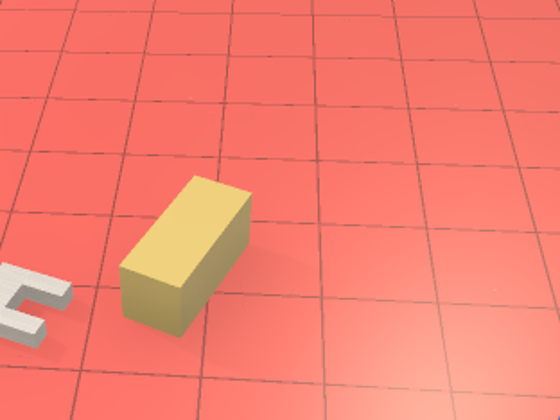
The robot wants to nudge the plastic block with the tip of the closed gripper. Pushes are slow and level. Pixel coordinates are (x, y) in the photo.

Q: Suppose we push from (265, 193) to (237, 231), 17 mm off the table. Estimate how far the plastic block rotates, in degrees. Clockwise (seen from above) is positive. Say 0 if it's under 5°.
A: 13
